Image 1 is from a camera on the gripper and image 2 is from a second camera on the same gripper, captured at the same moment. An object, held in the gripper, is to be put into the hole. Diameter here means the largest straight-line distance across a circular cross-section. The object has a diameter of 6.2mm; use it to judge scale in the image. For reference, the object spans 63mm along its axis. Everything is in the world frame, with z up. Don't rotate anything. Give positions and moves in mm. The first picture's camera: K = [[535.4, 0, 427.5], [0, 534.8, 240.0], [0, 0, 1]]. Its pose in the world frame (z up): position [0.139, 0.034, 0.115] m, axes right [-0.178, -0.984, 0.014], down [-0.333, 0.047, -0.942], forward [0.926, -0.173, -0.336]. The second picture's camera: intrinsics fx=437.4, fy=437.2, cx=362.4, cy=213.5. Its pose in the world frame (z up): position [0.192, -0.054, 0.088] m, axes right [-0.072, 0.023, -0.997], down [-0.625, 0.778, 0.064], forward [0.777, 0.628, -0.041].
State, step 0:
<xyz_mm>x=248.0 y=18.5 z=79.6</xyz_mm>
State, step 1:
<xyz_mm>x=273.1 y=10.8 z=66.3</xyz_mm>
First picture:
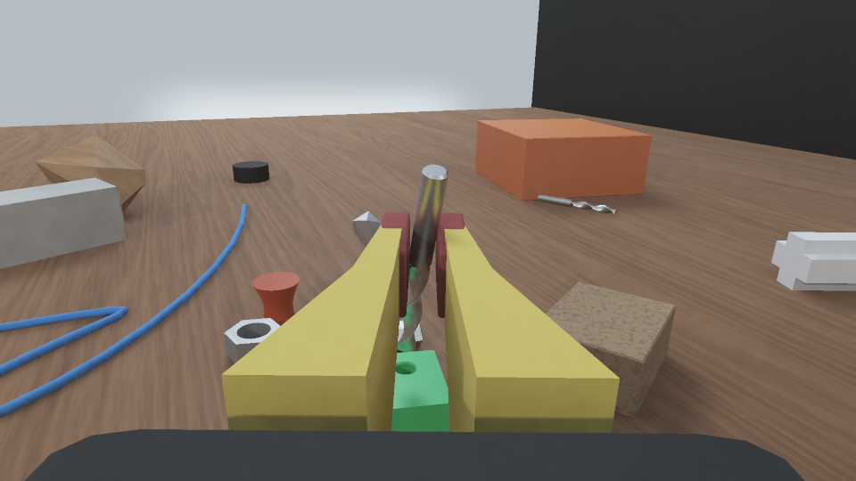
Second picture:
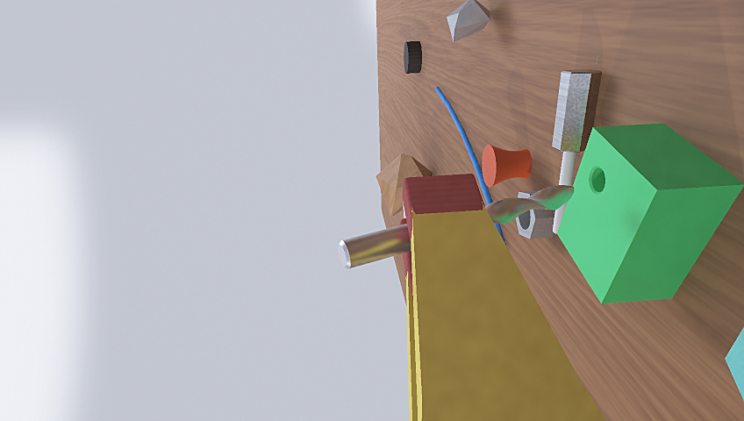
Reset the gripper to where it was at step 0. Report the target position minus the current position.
x=-25.1 y=7.7 z=13.3
